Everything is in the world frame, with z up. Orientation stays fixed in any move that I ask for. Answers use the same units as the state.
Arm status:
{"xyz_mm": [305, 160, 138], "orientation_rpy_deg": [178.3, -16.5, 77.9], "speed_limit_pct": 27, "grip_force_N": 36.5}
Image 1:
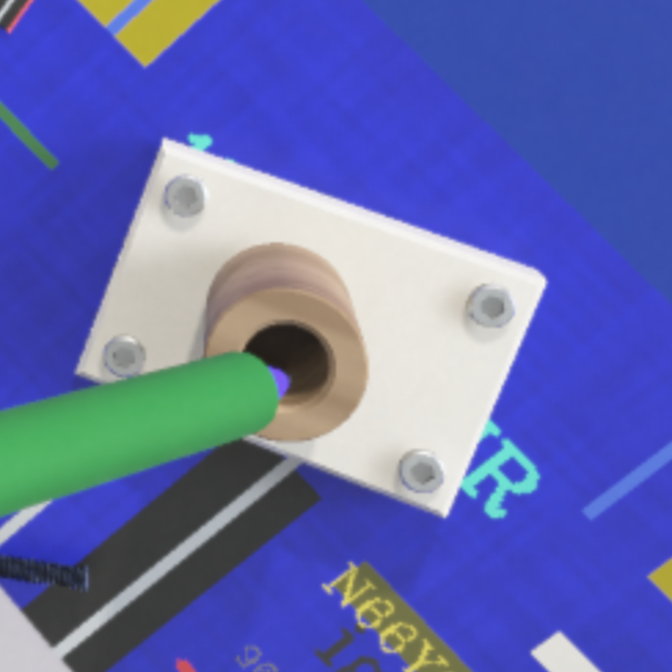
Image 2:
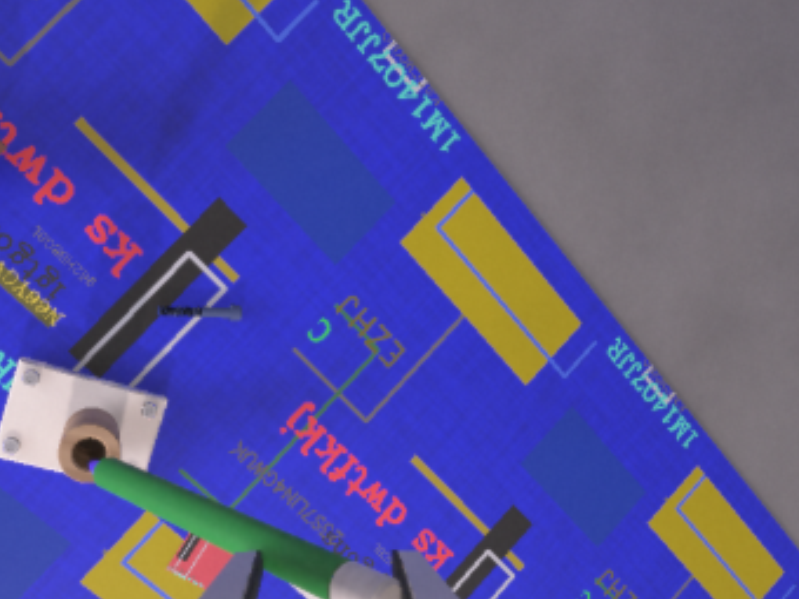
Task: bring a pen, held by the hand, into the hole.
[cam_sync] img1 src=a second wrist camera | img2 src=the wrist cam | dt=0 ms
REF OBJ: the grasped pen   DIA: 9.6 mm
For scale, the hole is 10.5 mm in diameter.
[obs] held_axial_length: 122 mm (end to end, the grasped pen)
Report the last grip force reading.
36.5 N
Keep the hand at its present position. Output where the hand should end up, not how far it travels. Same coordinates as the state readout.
[305, 160, 138]
